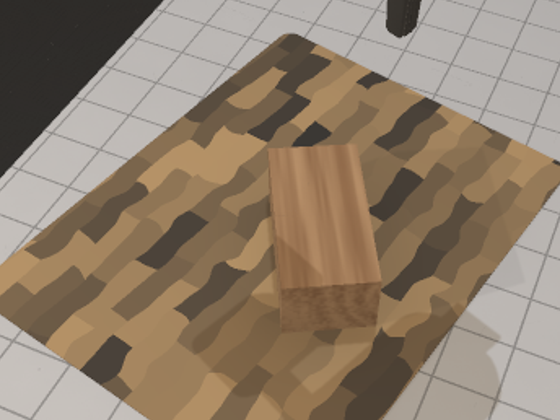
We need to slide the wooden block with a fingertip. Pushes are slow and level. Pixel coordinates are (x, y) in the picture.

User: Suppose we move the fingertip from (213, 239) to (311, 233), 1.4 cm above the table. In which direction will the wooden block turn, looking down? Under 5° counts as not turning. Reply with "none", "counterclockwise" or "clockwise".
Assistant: clockwise
